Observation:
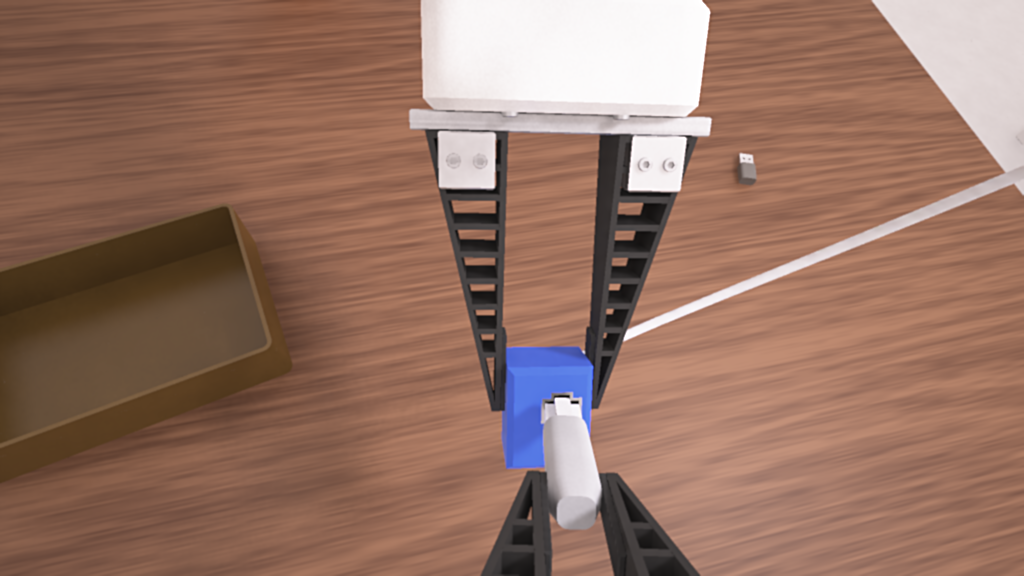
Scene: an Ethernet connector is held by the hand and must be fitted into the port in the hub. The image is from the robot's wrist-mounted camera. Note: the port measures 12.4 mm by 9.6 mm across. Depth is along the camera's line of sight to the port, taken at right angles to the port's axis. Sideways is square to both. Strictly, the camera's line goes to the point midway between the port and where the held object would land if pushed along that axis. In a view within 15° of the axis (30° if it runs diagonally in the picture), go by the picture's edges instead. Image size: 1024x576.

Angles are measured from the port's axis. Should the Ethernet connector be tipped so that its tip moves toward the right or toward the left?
Its tip should move toward the left.
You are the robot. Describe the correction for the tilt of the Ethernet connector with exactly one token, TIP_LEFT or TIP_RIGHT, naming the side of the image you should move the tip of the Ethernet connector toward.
TIP_LEFT
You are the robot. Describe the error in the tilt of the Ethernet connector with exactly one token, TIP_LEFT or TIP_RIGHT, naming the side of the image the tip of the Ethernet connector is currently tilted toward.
TIP_RIGHT
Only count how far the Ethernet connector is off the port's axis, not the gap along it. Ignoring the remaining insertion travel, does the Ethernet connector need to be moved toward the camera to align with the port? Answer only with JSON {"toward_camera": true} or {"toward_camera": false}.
{"toward_camera": false}
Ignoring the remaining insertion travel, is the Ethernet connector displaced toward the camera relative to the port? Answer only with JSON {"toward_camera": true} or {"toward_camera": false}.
{"toward_camera": true}
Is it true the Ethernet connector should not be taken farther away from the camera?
No
